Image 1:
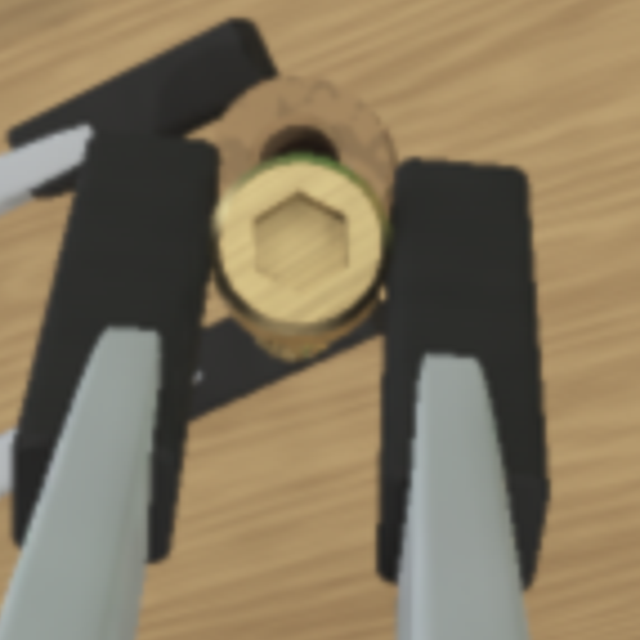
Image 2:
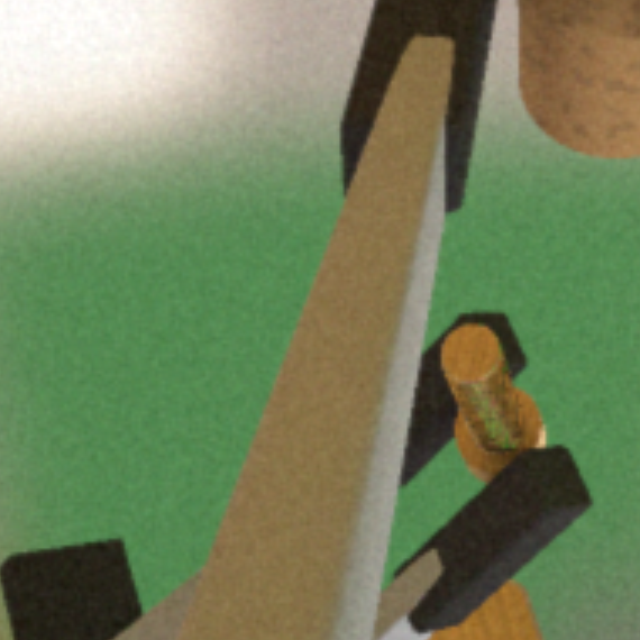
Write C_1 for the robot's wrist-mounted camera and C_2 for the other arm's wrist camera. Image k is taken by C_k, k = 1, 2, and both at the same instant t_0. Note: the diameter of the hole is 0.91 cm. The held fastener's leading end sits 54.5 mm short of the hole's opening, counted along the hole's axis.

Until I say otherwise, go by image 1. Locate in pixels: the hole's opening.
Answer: [298, 164]
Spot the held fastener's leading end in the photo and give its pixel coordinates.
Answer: [294, 314]
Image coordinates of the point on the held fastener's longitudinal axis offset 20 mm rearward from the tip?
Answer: [297, 278]
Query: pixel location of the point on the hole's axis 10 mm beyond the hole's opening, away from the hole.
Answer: [295, 157]
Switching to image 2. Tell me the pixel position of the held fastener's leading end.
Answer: [470, 352]
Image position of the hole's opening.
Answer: [613, 77]
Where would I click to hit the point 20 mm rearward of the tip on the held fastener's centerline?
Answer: [490, 406]
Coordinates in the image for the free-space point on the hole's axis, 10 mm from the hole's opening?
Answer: [609, 130]
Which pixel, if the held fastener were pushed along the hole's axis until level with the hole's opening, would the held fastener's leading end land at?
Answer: [456, 109]
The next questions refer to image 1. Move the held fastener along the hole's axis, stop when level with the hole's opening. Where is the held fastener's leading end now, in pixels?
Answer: [314, 315]
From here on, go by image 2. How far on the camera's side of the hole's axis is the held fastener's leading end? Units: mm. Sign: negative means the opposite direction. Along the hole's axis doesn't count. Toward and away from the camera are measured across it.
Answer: 3.9
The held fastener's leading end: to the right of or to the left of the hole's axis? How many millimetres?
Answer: 16.2 mm left
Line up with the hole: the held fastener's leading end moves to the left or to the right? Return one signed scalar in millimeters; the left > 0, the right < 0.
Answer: -16.2
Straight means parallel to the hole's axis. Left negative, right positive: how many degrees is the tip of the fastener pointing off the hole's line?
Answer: -6.0°
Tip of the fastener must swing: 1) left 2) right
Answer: 2
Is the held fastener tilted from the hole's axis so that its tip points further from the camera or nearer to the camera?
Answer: Nearer
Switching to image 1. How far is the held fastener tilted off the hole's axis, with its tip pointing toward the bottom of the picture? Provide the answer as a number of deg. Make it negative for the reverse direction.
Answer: 7.4
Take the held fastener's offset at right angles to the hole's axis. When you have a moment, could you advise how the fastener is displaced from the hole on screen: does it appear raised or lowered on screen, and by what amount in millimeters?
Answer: Lowered, 16.6 mm
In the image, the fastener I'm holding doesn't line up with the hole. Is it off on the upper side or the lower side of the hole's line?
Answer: lower
